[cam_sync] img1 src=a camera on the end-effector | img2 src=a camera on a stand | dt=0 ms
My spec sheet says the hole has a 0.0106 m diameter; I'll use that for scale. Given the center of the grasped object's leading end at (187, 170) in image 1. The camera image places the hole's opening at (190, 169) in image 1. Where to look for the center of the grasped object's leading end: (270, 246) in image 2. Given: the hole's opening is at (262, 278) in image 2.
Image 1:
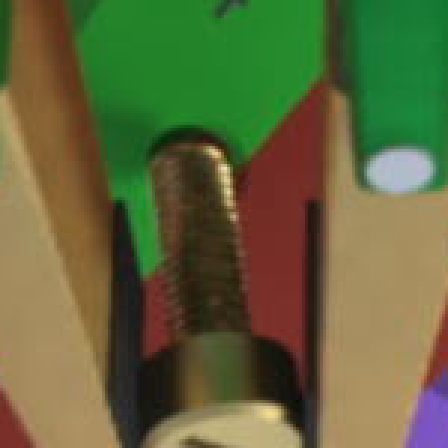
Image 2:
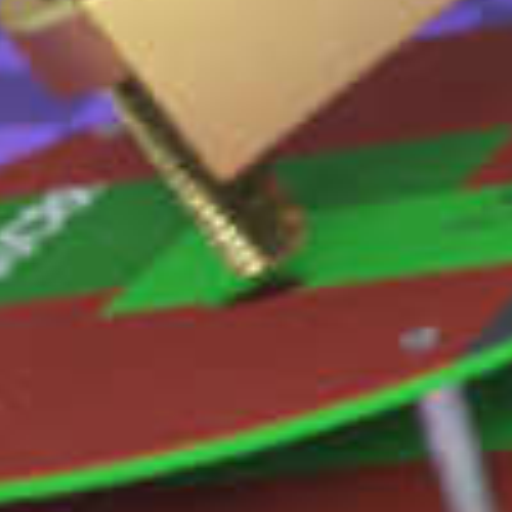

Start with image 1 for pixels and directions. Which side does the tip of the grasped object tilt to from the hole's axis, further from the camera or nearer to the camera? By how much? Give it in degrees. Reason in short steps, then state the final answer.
Tip at (187, 170)
30 mm back along its center line: (217, 386)
If it were straight, that would be at (173, 333)
The difference has a component of 58.7 px further from the camera
At about 6.93 px/mm, that's 58.7 / 6.93 = 8.5 mm
Its tail end leans asin(8.5 / 30) = 16° that way, so its tip points nearer to the camera
=> Nearer, 16 deg
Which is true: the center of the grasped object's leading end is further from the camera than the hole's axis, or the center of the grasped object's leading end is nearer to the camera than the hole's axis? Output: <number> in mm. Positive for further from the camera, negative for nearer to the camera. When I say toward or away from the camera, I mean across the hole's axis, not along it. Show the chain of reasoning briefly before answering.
Image 1: tip at (187, 170), hole at (190, 169)
Image 2: tip at (270, 246), hole at (262, 278)
Let g be the gap along the axis, d the offset away from image 1's camera, and s the offset to the right in image 1
s ≈ -0.3 mm
In image 1 it looks 0.1 mm out along the axis: 0.55 g + 0.84 d = 0.1
In image 2 it looks 3.0 mm out along the axis: 0.96 g - 0.29 s = 3.0
Solving: g = 3.0 mm, d = -1.9 mm
=> -1.9
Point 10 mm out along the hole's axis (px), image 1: (185, 218)
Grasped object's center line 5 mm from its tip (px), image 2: (245, 211)
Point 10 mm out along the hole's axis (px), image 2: (234, 190)
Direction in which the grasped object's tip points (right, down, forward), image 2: [0.47, 0.68, 0.56]
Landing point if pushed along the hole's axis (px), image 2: (279, 272)
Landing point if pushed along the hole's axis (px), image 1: (188, 155)
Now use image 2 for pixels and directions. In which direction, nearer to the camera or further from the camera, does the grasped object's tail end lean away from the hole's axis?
Nearer
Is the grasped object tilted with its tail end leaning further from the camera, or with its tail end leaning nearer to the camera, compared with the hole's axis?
Nearer
